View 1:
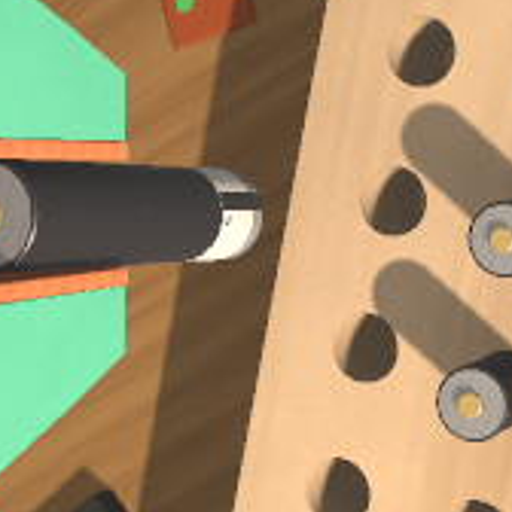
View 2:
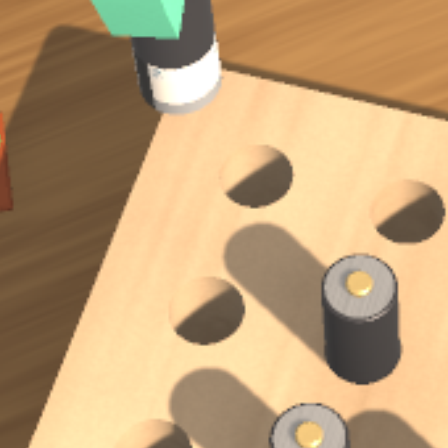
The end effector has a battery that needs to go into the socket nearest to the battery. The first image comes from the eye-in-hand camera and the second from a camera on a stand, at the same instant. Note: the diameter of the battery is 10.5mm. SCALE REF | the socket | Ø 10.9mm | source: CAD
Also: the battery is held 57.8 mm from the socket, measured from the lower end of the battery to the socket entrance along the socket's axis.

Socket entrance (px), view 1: (392, 200)
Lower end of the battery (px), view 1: (223, 214)
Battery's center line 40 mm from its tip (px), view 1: (13, 215)
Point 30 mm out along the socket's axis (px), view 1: (313, 206)
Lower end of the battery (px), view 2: (180, 82)
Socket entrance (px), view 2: (206, 310)
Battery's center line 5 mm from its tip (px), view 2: (177, 58)
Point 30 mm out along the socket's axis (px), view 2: (190, 198)
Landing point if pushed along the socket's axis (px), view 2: (212, 311)
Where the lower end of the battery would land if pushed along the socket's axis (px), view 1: (398, 201)
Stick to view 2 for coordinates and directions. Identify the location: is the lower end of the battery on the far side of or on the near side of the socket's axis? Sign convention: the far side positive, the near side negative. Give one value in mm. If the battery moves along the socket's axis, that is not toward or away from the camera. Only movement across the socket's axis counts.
-0.3
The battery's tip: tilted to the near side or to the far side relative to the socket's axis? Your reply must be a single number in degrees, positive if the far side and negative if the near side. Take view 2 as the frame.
-2
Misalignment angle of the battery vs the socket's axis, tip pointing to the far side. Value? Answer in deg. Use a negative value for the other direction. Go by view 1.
-1
